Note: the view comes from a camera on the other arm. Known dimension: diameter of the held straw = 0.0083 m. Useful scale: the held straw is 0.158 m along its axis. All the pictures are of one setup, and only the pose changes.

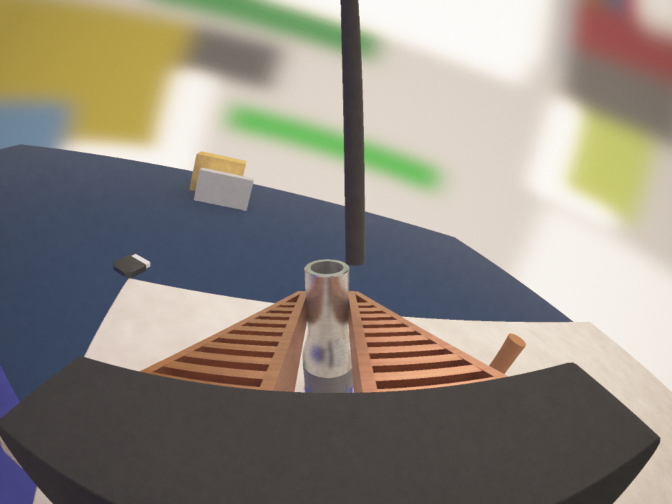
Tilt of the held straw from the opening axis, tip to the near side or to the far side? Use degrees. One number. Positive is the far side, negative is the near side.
-6
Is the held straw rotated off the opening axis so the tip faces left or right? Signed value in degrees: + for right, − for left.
1
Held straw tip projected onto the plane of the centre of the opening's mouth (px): (354, 267)

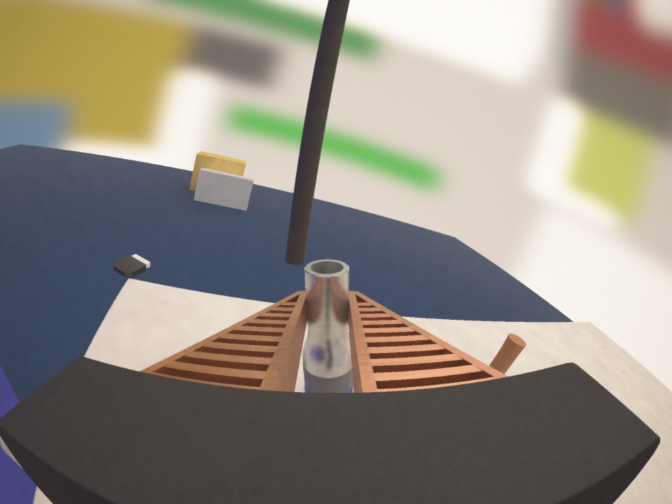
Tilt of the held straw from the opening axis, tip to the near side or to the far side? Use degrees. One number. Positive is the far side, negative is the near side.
4
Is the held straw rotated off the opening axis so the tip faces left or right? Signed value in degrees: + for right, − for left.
-10
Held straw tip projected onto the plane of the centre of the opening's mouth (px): (294, 266)

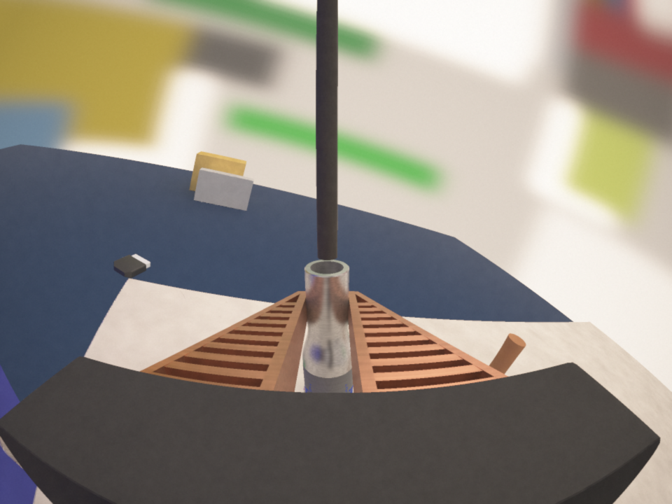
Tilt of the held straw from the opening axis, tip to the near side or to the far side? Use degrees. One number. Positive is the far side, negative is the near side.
0
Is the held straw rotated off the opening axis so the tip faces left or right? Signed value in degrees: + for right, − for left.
0
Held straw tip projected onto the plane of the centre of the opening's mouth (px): (327, 269)
